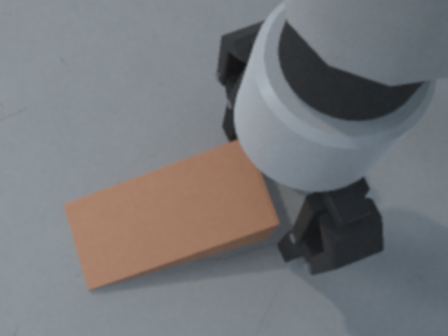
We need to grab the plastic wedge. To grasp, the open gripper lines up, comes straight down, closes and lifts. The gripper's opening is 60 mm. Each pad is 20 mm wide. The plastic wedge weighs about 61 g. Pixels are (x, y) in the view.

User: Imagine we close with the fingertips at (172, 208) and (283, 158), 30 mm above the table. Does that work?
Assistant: No.
